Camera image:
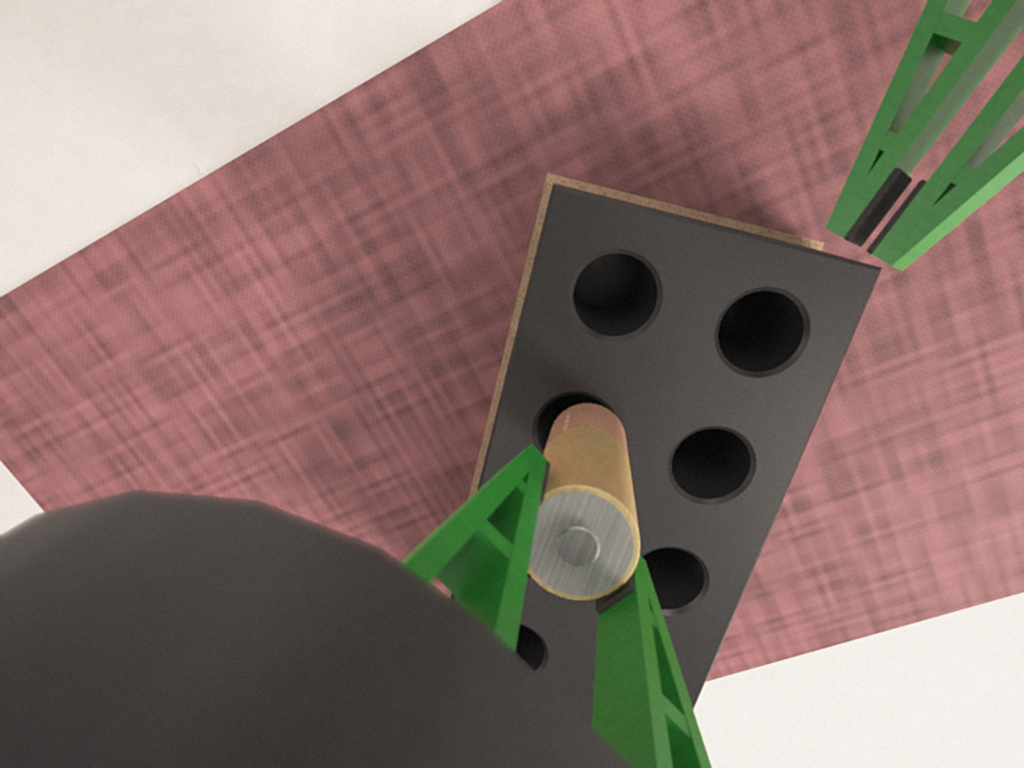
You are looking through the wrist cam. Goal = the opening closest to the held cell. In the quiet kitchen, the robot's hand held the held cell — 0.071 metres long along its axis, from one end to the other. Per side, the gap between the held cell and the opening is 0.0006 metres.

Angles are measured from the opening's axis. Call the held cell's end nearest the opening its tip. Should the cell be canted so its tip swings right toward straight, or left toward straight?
Left
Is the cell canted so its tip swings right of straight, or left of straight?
Right
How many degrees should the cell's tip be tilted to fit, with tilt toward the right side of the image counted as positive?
-3°
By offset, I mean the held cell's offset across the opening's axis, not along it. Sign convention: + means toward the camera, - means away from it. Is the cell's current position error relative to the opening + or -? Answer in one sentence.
The error is -.
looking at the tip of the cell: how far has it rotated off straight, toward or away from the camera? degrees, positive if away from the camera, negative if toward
+9°
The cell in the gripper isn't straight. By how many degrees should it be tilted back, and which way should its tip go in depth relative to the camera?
9°, tip toward the camera
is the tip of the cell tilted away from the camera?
yes
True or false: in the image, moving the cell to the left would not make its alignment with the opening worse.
True
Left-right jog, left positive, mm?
3.2 mm
